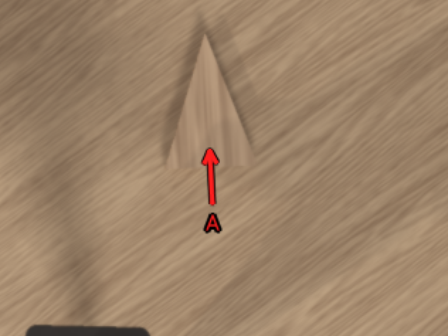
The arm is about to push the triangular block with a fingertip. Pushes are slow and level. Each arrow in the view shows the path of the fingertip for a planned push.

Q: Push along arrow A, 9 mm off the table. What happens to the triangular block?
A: It slides along with almost no turn.
